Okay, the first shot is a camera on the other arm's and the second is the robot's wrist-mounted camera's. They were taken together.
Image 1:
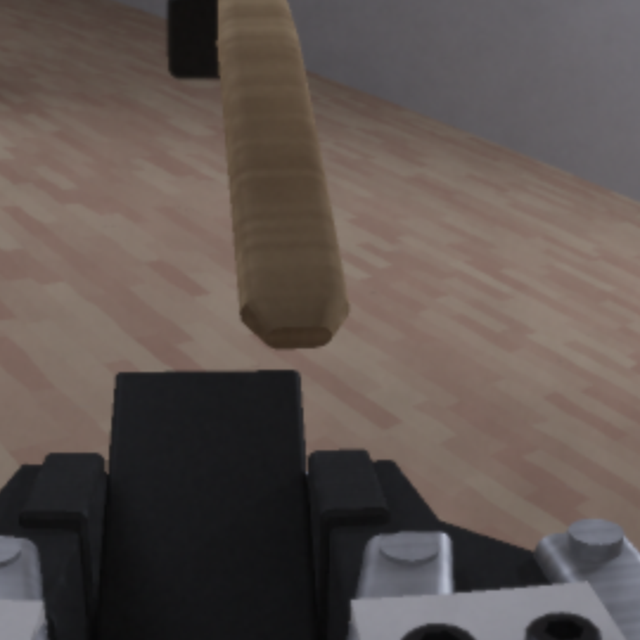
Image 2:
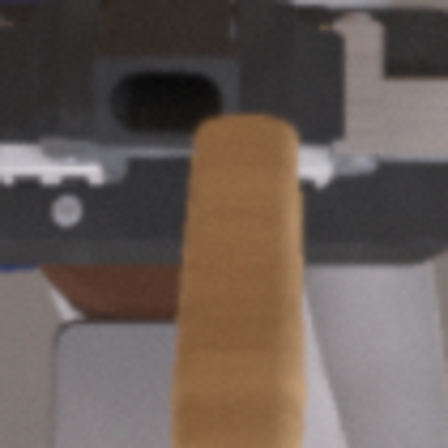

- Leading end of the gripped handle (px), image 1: [298, 338]
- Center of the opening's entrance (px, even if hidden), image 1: [209, 409]
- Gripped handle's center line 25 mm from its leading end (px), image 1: [279, 195]
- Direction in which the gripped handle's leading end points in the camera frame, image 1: [0.08, 0.70, -0.71]
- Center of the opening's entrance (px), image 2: [166, 103]
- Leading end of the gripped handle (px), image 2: [246, 129]
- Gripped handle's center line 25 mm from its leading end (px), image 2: [243, 220]
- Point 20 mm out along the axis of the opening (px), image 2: [165, 160]
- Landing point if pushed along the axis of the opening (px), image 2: [243, 99]
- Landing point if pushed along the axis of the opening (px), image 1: [304, 411]

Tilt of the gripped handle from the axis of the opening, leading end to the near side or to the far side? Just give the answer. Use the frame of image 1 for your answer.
Far side

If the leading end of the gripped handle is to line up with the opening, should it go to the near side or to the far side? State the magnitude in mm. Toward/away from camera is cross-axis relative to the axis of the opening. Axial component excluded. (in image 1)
Near side, 1 mm

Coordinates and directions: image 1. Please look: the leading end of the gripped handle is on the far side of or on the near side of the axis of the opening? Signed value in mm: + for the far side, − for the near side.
1

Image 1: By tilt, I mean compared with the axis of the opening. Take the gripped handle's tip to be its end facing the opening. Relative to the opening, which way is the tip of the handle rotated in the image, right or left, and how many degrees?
Right, 2.7 degrees

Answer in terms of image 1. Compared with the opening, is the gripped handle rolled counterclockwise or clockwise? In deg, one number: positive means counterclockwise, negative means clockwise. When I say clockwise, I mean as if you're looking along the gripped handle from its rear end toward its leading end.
1.8

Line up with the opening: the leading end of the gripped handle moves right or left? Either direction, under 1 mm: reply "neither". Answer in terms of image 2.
Left
